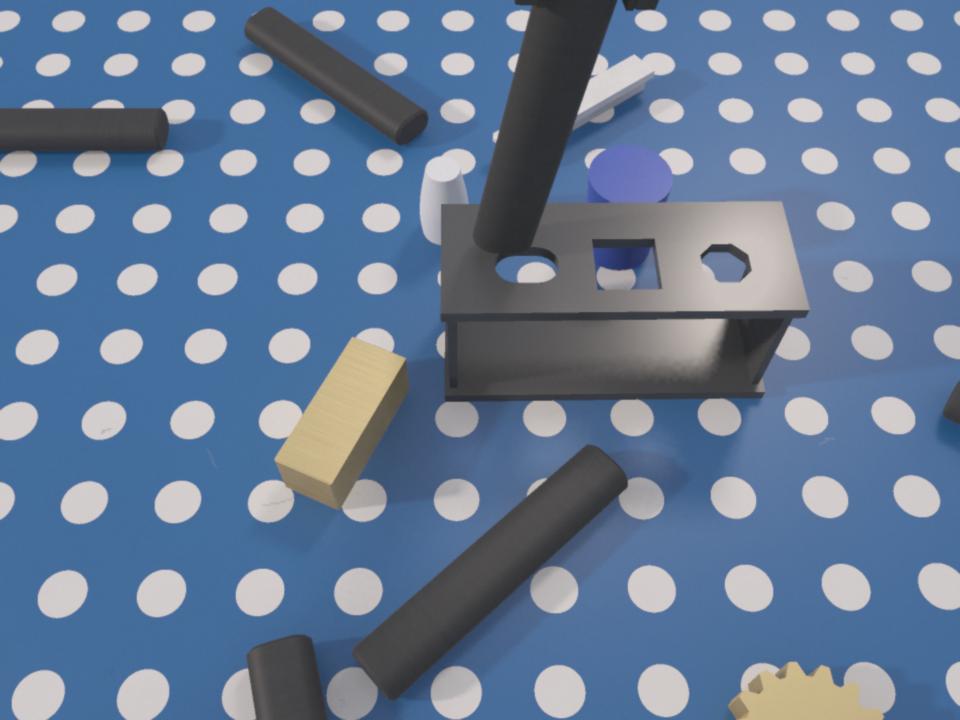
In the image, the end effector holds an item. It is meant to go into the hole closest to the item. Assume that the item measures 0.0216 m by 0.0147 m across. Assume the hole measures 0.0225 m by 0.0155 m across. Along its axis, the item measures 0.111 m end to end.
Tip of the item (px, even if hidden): (502, 238)
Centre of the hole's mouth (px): (526, 264)
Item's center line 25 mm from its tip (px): (517, 189)
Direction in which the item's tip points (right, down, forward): [-0.18, 0.53, 0.83]
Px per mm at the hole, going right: 2.9
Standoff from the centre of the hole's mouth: 4.0 mm
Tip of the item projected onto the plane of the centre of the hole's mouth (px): (501, 246)
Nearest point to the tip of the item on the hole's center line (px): (527, 257)
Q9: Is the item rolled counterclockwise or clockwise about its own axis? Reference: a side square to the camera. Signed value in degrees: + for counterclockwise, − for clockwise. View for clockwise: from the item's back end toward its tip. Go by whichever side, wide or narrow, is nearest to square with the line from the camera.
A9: 24
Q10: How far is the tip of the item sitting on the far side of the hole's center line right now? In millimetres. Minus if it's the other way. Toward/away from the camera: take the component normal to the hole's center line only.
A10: 7.6
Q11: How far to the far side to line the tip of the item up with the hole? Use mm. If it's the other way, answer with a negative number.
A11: -7.6
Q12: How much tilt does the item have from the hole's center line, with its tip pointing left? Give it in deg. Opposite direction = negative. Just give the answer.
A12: 10
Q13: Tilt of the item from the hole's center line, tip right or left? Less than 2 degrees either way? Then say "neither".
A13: Left
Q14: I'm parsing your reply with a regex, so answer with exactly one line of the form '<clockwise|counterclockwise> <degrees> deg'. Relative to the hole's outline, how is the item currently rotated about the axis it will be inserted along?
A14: counterclockwise 9 deg
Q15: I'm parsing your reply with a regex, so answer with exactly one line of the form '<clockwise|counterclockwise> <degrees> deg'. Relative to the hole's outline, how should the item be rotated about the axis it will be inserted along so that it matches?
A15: clockwise 9 deg
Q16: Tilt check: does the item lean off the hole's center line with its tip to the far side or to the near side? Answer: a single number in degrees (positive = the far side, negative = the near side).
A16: -1
